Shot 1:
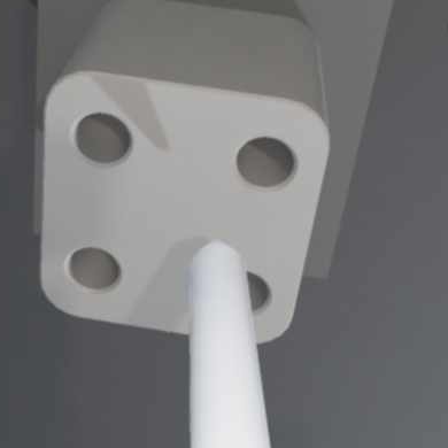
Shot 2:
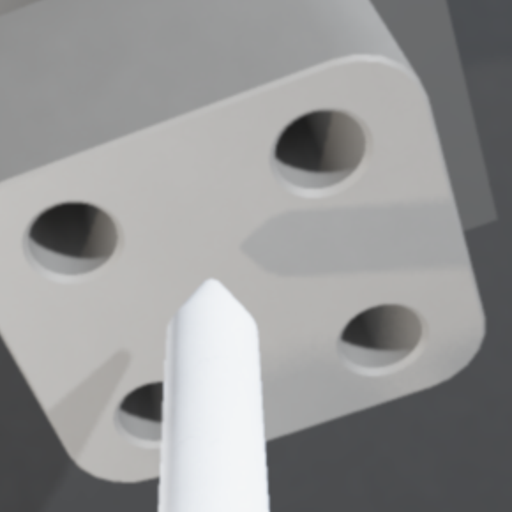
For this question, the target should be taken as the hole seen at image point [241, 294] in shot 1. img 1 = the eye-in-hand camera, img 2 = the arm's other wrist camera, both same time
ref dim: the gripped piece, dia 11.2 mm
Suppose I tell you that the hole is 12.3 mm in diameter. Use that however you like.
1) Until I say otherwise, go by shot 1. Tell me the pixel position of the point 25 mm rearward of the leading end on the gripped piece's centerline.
(220, 312)
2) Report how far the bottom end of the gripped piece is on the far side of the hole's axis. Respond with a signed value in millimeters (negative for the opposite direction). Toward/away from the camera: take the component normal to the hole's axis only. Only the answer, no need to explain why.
-20
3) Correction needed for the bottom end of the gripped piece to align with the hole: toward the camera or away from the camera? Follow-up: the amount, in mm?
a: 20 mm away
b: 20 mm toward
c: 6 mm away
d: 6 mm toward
a
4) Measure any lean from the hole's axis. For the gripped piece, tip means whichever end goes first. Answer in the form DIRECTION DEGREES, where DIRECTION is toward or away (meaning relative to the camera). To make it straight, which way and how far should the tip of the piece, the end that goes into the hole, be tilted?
toward 7.0
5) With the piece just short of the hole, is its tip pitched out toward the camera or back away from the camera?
Back away from the camera
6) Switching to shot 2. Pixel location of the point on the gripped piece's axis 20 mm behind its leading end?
(212, 387)
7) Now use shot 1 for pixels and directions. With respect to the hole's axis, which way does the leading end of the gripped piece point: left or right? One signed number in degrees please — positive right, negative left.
-5.8
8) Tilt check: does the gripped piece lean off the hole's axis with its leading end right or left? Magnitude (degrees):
Left, 5.8°
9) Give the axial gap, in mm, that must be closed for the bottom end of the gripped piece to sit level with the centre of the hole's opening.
9 mm
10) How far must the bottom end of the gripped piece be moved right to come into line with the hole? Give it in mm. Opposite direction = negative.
+7
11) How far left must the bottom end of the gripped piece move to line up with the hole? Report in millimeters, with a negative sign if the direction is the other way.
-7
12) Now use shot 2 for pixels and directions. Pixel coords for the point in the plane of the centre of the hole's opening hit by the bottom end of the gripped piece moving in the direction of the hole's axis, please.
(200, 247)
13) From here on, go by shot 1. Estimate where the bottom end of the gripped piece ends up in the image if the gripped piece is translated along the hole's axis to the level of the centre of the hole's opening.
(218, 220)
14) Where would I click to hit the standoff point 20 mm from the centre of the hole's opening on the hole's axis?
(237, 355)
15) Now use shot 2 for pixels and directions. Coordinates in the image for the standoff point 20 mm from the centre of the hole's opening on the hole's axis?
(360, 242)
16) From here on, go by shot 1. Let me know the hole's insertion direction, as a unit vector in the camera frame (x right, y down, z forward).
[0.12, -0.45, 0.89]
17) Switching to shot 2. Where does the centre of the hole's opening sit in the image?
(321, 153)
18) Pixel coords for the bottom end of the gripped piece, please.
(211, 288)
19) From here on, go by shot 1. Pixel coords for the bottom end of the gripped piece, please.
(215, 244)
